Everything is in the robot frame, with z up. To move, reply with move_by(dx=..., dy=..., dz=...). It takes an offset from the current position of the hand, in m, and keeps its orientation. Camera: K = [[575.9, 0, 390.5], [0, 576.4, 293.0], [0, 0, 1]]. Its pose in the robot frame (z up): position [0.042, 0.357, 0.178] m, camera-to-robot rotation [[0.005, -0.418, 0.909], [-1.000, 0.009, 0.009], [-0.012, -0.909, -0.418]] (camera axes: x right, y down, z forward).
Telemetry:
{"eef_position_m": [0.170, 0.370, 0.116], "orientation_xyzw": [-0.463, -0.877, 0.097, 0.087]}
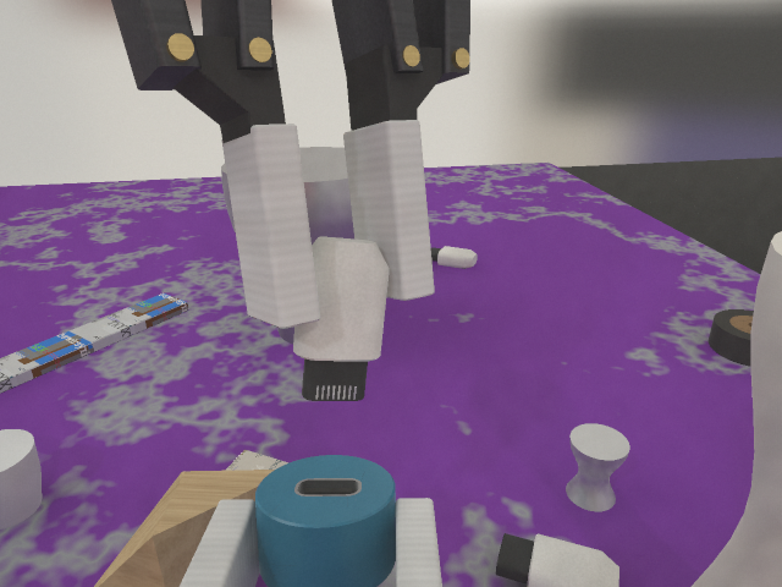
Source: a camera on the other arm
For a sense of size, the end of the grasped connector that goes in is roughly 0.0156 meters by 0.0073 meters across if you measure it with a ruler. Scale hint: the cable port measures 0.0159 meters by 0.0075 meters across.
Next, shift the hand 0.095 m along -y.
move_by(dx=0.000, dy=-0.095, dz=0.000)
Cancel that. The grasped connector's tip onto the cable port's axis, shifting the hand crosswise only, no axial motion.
move_by(dx=0.001, dy=0.002, dz=0.000)
